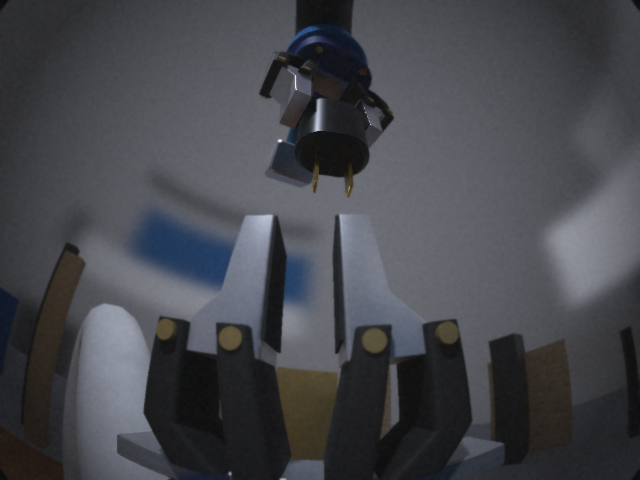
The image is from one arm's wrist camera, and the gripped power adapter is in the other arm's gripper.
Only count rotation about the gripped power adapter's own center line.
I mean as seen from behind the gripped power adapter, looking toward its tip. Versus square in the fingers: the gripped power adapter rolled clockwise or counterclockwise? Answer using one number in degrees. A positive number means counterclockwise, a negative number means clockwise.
-18.6
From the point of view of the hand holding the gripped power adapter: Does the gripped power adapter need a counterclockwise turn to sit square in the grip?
Yes
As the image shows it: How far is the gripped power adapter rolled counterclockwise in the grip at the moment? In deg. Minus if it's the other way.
18.6
